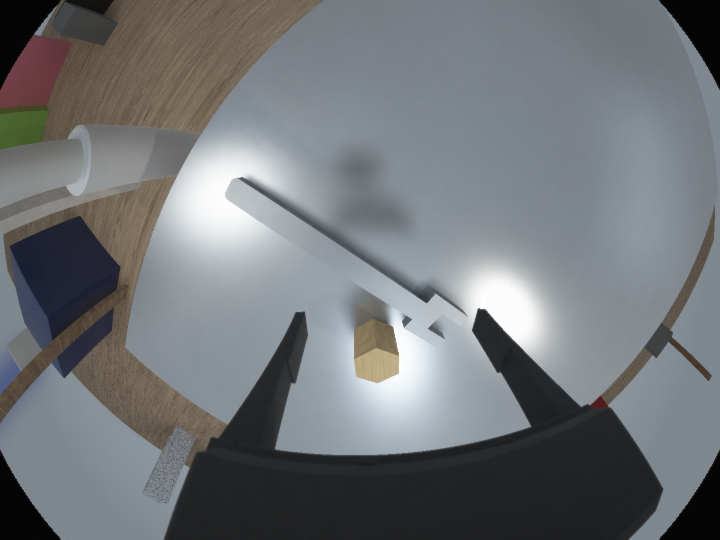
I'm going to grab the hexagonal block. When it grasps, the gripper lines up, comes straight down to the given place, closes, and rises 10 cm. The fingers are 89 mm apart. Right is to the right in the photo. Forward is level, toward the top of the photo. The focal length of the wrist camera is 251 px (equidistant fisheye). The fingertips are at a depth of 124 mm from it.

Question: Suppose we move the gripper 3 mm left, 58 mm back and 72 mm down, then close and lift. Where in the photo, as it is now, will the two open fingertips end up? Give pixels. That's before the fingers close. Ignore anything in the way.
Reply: (324, 330) and (425, 329)

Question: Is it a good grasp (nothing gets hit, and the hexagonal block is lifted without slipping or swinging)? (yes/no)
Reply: no
